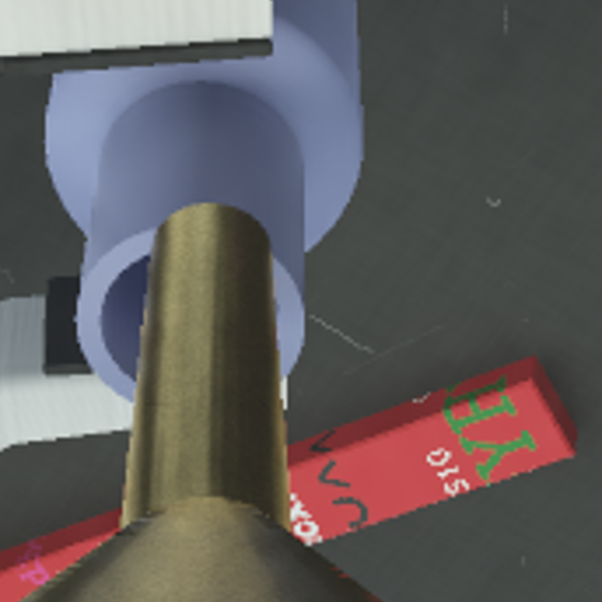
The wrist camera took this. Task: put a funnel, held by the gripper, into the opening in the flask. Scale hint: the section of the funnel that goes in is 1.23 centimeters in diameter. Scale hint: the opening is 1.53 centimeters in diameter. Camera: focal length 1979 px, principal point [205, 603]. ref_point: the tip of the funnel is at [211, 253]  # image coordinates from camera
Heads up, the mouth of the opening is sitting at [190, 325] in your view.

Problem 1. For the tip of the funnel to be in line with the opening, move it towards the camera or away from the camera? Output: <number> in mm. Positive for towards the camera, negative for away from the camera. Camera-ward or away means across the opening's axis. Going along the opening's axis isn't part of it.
-8.1

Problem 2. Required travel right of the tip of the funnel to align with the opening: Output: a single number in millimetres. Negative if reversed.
-1.3

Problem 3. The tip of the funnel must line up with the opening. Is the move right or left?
Left

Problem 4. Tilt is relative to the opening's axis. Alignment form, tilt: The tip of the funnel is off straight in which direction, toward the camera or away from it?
The tip is off straight by 6° toward the camera.

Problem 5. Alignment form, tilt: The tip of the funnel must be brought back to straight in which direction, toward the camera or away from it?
The tip must be brought back 6° away from the camera.

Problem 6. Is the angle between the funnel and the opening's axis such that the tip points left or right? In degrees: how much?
Left, 2 degrees

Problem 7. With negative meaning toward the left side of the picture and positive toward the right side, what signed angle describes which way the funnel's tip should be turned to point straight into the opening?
+2°
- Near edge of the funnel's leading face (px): [215, 203]
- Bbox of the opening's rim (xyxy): [100, 246, 280, 398]
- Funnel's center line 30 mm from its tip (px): [206, 514]
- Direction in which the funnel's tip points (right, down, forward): [0.01, -0.74, 0.68]
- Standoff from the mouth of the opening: 1.6 mm
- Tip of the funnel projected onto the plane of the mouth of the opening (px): [212, 242]
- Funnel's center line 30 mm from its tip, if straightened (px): [197, 480]
